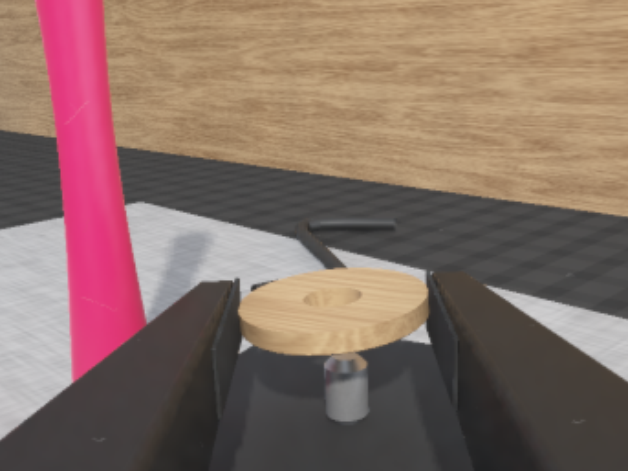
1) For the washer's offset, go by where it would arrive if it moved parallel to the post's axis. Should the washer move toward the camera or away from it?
away

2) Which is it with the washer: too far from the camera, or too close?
Too close to the camera, 7 mm.

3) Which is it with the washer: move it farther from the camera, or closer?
Move it farther from the camera, 7 mm.

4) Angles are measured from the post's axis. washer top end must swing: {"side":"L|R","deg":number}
{"side":"R","deg":4}

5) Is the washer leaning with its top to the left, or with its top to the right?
Top to the left

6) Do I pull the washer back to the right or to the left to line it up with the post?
right
